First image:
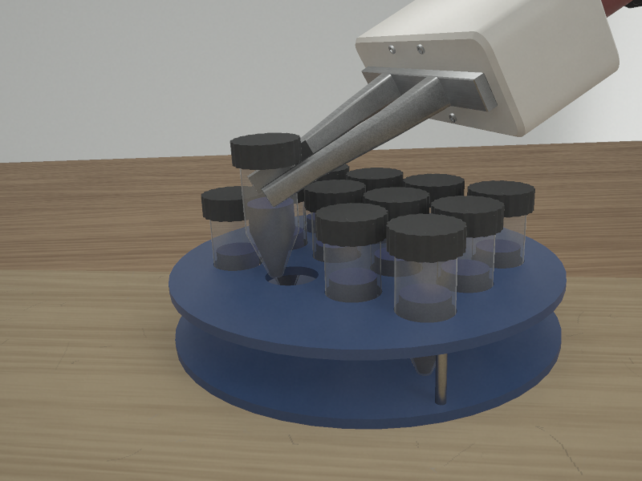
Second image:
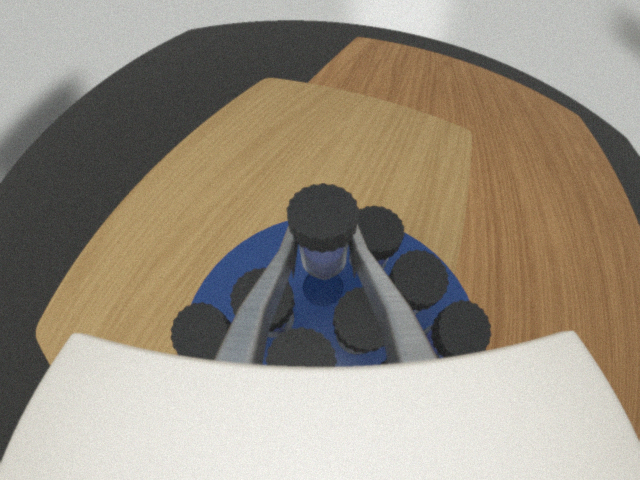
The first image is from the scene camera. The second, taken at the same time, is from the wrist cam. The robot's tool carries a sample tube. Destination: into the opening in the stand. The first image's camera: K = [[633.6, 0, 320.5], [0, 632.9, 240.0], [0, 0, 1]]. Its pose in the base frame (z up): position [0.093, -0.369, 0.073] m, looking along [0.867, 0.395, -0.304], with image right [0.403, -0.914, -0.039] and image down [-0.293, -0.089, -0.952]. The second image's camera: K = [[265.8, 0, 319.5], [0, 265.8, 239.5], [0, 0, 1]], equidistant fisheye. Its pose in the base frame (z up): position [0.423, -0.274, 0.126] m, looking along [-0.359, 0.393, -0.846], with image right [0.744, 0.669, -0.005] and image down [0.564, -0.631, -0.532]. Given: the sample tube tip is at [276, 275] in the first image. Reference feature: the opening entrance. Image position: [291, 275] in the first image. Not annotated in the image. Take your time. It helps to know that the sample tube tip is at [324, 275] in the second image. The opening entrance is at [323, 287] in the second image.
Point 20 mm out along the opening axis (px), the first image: [289, 240]
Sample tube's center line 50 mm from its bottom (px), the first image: [268, 185]
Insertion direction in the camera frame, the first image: [0.04, 0.95, 0.30]
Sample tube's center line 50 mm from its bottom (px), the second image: [323, 236]
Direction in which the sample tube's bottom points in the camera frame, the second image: [0.03, 0.55, 0.84]
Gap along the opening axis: 1 mm
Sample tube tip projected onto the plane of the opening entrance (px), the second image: [324, 276]
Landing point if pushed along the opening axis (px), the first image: [276, 277]
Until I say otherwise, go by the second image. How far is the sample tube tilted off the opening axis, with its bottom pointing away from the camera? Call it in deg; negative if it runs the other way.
-1
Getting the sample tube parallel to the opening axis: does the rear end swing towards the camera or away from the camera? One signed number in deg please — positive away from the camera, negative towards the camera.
-1
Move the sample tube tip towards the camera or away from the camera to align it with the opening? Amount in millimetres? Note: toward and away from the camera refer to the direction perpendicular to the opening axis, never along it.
Towards, 8 mm
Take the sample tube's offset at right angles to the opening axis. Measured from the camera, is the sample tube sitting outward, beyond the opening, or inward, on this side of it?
Outward
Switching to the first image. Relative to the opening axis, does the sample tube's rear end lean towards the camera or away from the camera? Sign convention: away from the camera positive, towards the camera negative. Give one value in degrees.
-1
